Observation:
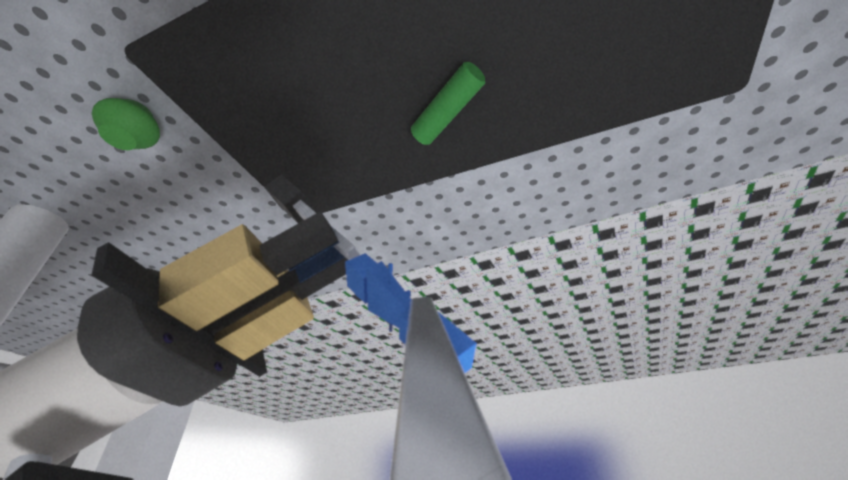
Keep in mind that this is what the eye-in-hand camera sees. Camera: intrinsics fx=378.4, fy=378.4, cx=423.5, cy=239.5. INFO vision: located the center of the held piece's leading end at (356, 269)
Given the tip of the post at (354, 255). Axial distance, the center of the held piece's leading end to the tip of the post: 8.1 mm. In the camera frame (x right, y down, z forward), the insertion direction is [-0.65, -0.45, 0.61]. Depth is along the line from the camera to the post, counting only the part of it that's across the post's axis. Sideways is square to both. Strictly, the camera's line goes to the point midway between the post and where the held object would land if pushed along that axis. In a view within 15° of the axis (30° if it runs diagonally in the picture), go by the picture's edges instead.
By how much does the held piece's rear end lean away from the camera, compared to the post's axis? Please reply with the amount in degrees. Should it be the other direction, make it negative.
1

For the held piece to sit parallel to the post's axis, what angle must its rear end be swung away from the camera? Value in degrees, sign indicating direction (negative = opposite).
-1

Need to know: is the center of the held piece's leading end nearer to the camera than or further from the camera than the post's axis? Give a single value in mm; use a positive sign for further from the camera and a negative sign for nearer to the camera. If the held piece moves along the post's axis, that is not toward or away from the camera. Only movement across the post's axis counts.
-0.5

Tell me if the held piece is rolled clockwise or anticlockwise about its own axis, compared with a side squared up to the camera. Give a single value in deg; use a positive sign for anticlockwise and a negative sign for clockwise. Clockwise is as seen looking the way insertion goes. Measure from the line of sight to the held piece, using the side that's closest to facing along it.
-33

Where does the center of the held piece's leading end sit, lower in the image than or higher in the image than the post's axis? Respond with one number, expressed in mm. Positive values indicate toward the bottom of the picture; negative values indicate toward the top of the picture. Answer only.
4.8

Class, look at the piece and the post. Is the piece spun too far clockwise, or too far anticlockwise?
clockwise

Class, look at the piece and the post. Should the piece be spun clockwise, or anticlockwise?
anticlockwise

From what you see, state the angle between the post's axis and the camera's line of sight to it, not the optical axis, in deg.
46°

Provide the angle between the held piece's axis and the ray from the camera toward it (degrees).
48°

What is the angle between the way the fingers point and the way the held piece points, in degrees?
35°

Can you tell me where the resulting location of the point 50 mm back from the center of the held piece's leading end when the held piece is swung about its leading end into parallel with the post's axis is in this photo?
(421, 328)

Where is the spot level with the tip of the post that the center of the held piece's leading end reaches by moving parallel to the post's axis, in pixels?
(347, 262)
